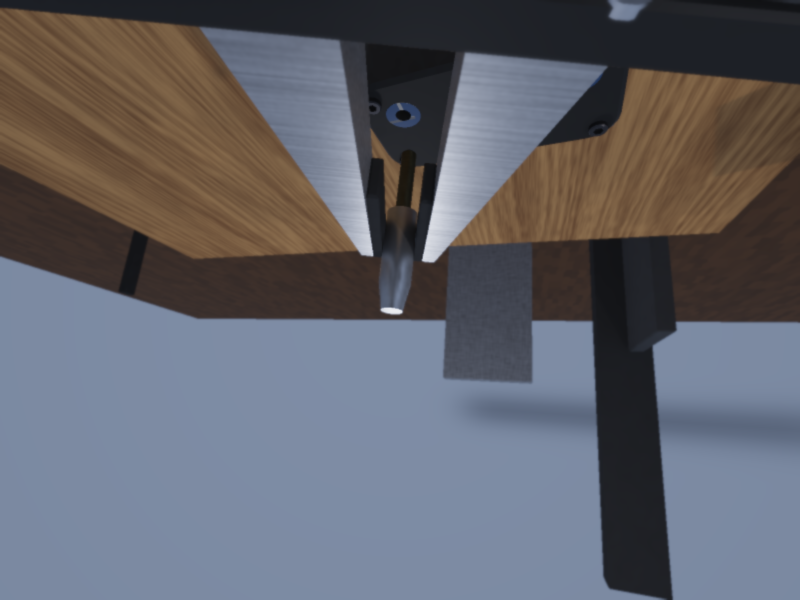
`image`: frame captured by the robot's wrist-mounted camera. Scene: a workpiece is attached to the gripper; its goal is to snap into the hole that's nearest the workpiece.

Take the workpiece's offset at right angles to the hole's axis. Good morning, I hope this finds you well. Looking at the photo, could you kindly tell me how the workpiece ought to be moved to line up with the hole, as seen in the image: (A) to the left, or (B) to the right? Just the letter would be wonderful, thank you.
A
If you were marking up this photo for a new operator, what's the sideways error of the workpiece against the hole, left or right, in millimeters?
Right, 2.5 mm
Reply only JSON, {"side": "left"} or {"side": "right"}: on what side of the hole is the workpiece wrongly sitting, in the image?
{"side": "right"}
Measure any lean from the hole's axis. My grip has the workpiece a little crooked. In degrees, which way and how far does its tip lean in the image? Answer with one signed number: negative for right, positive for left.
-2°
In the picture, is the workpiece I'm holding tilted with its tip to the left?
No
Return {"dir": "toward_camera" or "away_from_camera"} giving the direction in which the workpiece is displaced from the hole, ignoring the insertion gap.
{"dir": "toward_camera"}
